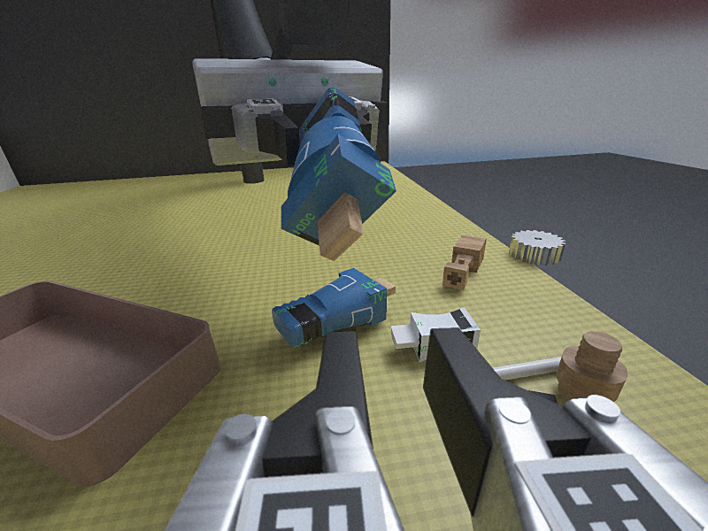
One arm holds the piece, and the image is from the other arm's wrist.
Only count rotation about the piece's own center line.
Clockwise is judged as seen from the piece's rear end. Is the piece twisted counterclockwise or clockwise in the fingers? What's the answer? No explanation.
counterclockwise

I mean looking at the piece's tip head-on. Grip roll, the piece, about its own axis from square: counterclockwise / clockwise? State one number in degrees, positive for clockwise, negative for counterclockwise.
31

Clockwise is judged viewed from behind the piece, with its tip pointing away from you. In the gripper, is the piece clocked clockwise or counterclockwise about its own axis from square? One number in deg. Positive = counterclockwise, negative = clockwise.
31
